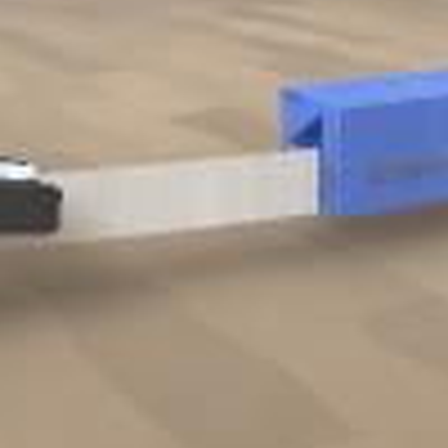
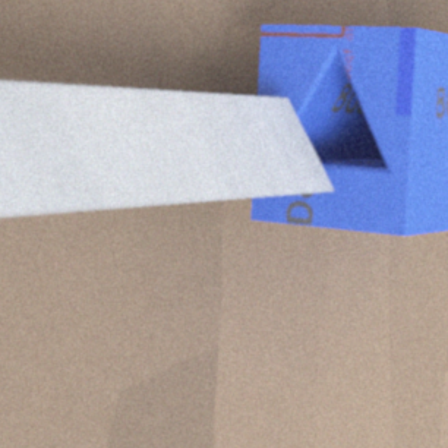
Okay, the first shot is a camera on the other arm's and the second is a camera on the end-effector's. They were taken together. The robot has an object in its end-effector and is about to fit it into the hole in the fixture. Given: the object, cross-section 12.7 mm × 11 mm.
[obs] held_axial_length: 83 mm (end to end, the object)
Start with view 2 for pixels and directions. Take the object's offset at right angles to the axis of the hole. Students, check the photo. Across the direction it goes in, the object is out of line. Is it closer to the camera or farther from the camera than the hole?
Farther
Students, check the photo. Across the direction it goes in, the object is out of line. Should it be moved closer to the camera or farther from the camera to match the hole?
Closer
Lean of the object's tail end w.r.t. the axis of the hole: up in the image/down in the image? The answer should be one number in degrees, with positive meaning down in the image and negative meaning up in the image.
1
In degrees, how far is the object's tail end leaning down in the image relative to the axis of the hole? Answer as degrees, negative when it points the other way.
1
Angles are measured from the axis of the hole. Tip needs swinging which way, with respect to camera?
Toward the camera.
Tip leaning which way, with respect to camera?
Away from the camera.
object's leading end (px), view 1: (307, 177)
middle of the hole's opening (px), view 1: (309, 150)
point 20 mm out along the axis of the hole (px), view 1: (217, 163)
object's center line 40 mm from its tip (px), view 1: (113, 198)
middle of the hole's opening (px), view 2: (330, 127)
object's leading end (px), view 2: (287, 159)
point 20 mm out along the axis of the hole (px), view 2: (231, 123)
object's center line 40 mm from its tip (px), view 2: (53, 166)
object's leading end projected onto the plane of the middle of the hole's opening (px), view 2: (299, 159)
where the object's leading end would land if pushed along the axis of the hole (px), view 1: (319, 175)
